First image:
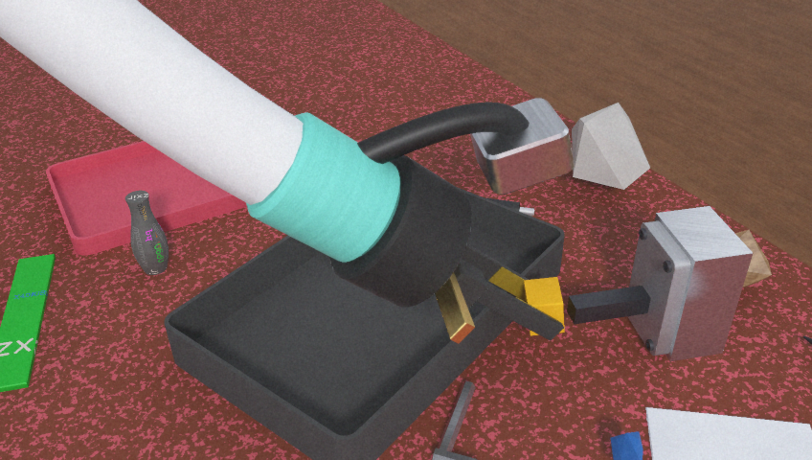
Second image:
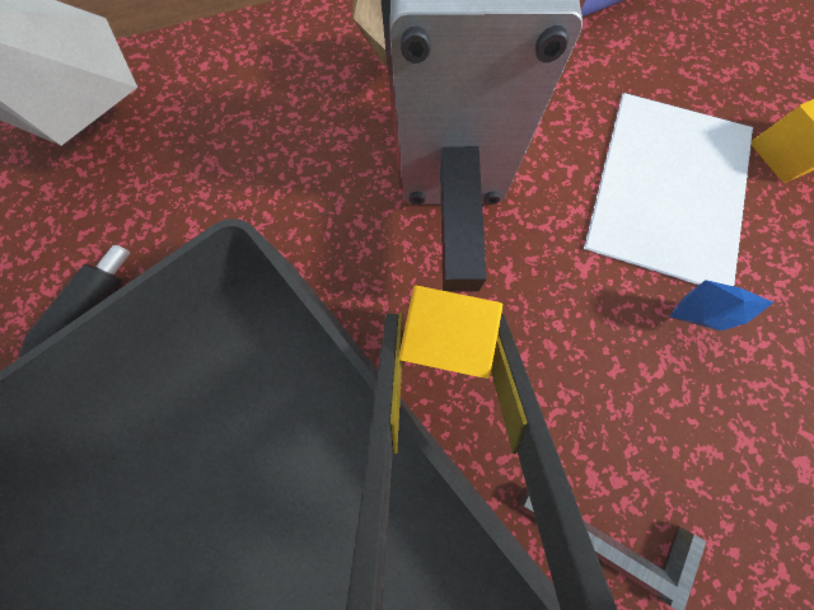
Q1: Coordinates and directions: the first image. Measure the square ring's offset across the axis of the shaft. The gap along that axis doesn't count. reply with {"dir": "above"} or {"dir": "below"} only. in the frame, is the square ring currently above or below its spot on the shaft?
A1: {"dir": "above"}
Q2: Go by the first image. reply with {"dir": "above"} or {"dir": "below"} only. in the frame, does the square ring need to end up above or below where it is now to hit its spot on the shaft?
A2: {"dir": "below"}
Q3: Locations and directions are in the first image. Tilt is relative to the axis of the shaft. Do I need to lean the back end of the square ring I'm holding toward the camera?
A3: Yes.
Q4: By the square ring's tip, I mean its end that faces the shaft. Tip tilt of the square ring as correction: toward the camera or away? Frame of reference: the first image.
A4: As correction, the tip should be tilted 14° away from the camera.
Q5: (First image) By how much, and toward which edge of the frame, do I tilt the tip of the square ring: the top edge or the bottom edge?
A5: 3° toward the top edge
